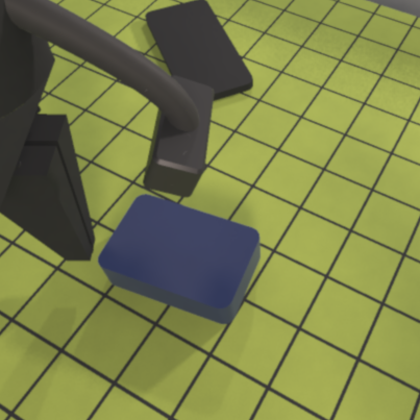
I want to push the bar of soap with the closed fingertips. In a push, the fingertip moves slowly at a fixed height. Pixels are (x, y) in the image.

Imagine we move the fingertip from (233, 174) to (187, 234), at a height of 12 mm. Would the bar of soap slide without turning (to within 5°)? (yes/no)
no
